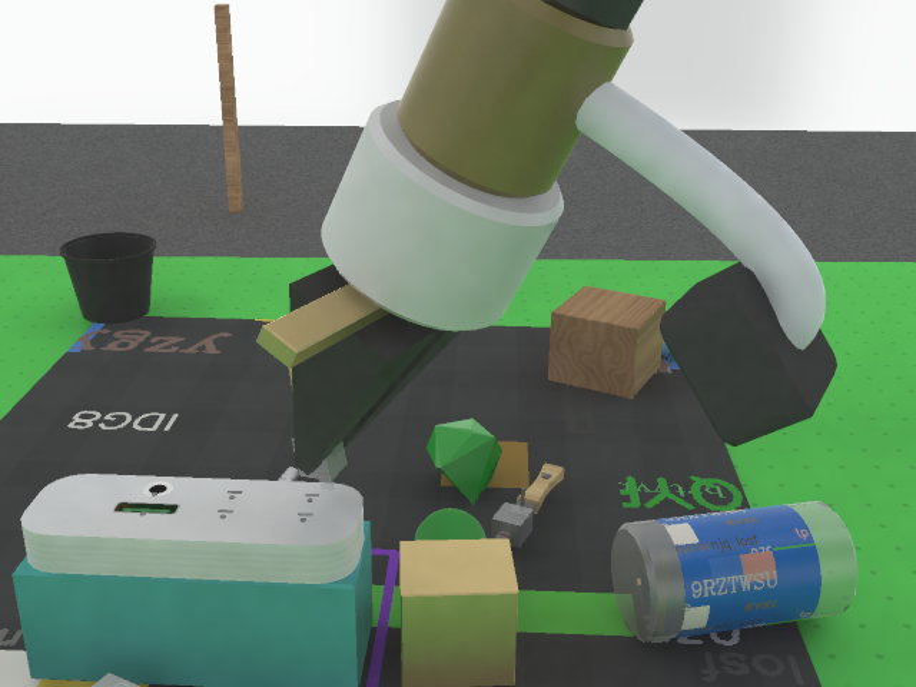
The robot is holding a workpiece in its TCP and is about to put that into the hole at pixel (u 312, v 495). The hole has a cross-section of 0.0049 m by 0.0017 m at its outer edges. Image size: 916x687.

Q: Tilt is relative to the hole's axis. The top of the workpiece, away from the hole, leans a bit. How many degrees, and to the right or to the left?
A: 9° to the left
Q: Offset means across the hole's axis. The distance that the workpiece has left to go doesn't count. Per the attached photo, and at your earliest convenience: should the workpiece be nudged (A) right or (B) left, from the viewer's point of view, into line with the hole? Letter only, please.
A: B
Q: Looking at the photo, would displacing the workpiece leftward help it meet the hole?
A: Yes
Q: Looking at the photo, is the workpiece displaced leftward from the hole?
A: No
